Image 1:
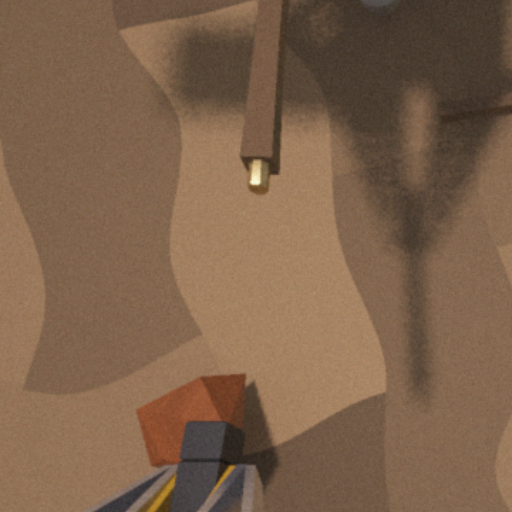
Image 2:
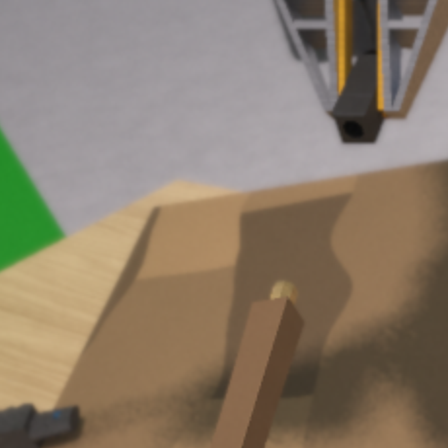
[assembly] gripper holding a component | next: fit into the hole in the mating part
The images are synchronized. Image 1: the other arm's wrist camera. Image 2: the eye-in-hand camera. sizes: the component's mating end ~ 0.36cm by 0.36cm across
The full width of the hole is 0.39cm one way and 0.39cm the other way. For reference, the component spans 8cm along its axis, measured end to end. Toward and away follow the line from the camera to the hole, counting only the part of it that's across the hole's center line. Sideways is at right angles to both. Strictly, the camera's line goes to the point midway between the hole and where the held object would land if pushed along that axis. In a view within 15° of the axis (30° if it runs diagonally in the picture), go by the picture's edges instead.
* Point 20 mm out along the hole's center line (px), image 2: (328, 188)
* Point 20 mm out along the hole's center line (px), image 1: (235, 321)
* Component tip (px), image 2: (285, 289)
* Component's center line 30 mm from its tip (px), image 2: (244, 424)
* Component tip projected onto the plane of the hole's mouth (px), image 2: (353, 130)
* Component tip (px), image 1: (258, 189)
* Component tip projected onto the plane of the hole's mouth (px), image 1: (217, 425)
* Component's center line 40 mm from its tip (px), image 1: (271, 33)
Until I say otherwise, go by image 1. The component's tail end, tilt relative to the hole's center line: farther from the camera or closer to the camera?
Farther
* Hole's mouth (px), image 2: (353, 129)
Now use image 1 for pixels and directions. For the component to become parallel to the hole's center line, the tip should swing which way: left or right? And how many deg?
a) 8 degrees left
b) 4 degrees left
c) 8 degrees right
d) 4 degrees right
b
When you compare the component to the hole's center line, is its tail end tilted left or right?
Left
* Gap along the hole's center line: 48.6 mm
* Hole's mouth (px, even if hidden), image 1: (217, 425)
